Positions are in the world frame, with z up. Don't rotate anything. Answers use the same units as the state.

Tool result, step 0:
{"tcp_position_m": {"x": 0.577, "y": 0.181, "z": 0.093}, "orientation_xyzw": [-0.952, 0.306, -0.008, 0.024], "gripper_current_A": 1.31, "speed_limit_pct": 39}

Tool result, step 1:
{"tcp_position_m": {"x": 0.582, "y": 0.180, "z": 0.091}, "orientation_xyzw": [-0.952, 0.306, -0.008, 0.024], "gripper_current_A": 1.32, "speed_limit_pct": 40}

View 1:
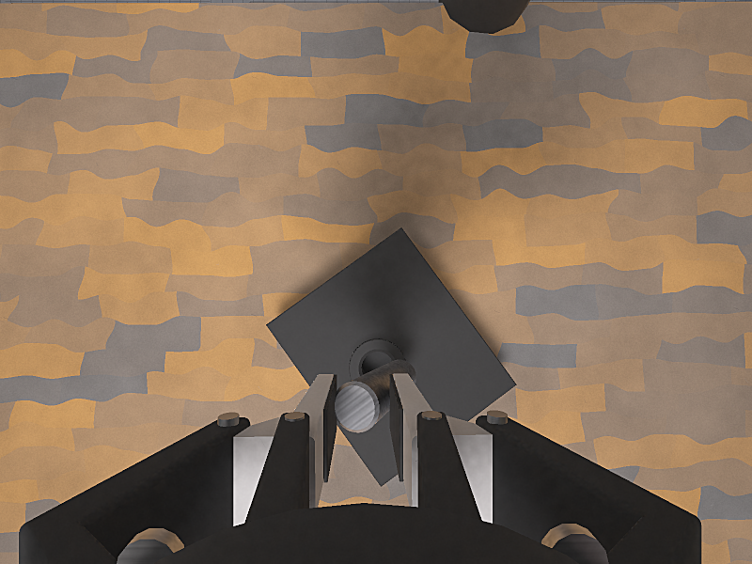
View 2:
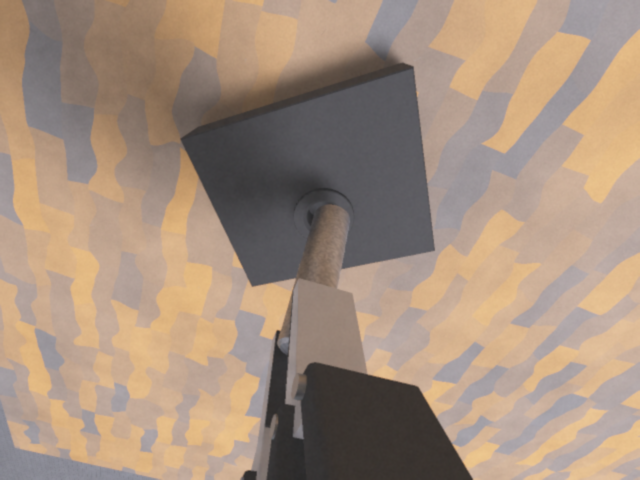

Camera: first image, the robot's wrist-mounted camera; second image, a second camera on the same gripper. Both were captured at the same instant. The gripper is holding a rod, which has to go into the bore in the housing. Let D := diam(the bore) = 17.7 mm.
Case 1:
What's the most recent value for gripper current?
1.32 A
